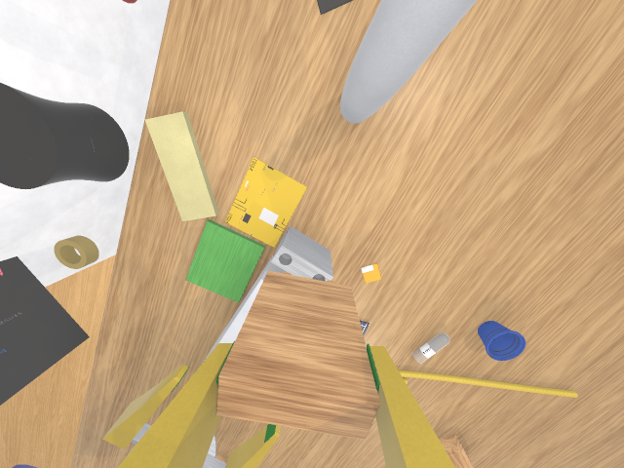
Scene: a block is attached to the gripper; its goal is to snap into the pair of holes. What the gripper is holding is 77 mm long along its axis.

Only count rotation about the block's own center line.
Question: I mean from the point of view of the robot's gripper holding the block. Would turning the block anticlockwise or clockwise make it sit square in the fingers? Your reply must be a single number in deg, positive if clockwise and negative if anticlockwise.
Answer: -11.4
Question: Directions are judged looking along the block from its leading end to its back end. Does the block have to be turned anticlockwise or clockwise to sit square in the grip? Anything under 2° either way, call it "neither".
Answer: clockwise
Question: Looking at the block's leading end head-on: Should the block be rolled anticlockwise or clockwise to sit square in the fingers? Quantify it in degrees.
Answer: 11.4° clockwise
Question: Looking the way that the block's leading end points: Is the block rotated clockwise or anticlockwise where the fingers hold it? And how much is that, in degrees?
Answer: 11.4° clockwise
